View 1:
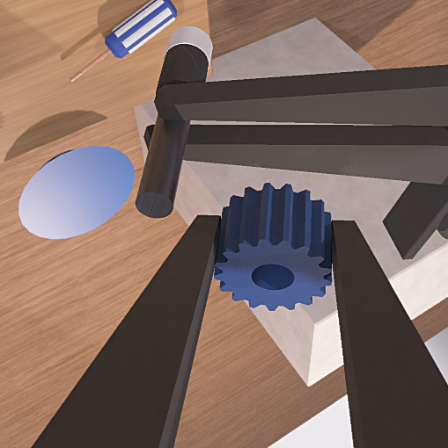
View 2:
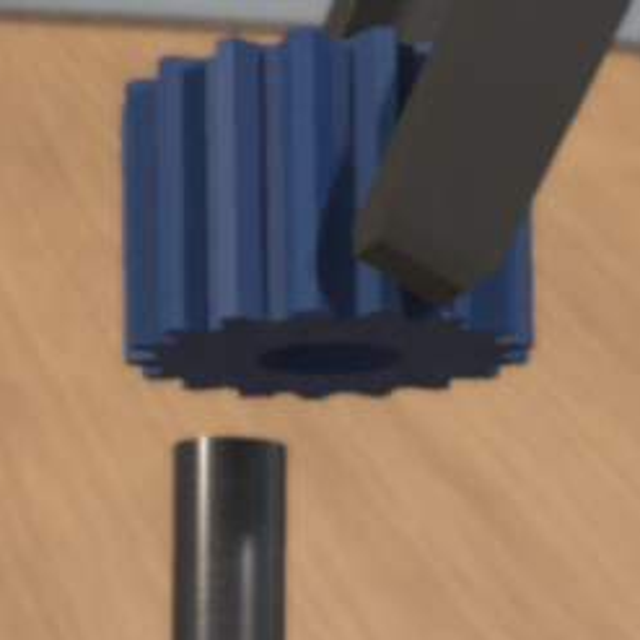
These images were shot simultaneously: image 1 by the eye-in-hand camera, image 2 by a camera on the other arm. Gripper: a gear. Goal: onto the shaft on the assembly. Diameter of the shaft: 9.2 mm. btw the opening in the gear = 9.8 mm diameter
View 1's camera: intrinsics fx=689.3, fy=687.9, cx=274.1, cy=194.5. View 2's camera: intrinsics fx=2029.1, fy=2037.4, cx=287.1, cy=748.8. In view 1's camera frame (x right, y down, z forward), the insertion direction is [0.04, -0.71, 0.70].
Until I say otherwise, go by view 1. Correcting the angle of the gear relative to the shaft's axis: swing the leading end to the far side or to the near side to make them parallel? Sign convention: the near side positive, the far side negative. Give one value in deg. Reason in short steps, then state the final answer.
Leading end at (276, 221)
10 mm back along its center line: (274, 253)
If it were straight, that would be at (274, 253)
The difference has a component of 0.6 px to the far side
At about 2.78 px/mm, that's 0.6 / 2.78 = 0.2 mm
Its tail end leans asin(0.2 / 10) = 1° that way, so its leading end points to the near side
So: -1
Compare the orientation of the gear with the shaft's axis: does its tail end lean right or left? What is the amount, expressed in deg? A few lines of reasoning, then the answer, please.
Leading end at (276, 221)
10 mm back along its center line: (274, 253)
If it were straight, that would be at (274, 253)
The difference has a component of 0.3 px left
At about 4.28 px/mm, that's 0.3 / 4.28 = 0.1 mm
Its tail end leans asin(0.1 / 10) = 1° that way, so its leading end points right
So: Left, 1°
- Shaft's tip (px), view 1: (154, 205)
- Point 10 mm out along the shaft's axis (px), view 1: (147, 236)
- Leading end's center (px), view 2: (328, 359)
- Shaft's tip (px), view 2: (230, 446)
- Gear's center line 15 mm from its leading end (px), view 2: (324, 132)
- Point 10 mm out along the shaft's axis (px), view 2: (230, 321)
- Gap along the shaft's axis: 0.7 mm
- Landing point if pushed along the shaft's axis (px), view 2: (328, 370)
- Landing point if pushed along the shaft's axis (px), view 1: (276, 219)
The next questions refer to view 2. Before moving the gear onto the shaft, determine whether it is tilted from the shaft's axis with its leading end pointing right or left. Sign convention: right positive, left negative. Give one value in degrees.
1
